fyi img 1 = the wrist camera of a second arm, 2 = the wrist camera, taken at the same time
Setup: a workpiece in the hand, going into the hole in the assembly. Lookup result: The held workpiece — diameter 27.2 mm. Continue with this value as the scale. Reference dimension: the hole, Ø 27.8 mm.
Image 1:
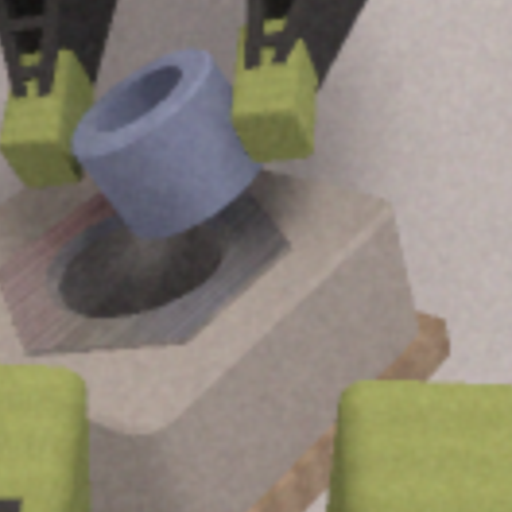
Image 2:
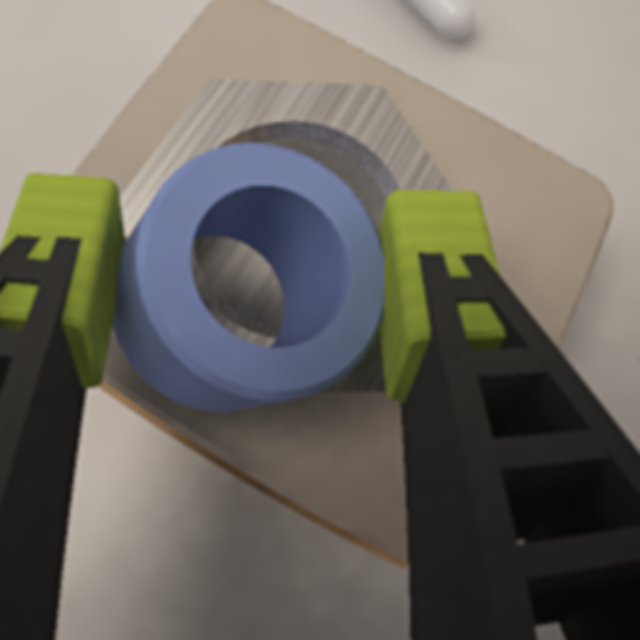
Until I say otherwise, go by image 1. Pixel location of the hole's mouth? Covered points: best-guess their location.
(137, 257)
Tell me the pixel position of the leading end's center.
(199, 183)
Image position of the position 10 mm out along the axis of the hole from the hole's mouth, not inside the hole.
(120, 207)
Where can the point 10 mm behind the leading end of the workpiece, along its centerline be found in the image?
(166, 137)
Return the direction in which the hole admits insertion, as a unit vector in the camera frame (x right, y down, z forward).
[0.24, 0.84, 0.49]
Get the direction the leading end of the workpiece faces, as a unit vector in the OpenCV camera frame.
[0.53, 0.75, 0.39]
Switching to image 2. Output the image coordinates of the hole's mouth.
(294, 224)
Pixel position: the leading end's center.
(219, 301)
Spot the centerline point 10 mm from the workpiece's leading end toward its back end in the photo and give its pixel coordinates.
(246, 283)
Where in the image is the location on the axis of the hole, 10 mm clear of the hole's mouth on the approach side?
(300, 199)
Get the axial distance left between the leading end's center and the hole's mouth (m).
0.0054
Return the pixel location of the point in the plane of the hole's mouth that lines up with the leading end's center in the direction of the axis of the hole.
(220, 310)
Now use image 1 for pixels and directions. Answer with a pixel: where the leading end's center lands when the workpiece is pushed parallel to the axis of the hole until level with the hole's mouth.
(207, 210)
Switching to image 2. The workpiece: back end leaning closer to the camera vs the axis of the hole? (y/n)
no
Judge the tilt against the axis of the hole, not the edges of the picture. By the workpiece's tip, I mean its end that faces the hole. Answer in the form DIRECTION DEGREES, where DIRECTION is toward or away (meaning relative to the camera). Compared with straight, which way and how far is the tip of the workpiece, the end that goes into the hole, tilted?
toward 2
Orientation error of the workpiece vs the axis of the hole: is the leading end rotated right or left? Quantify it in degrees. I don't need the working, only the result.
18 deg left
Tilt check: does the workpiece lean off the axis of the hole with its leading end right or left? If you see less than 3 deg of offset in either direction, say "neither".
left
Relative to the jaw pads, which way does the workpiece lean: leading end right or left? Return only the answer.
left
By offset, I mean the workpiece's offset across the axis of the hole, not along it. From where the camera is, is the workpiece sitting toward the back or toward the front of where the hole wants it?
front
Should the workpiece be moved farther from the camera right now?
Yes
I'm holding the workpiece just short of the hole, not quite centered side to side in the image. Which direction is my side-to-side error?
Leftward.
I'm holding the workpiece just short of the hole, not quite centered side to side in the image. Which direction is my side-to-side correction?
Rightward.
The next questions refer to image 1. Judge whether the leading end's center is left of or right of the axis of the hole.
right
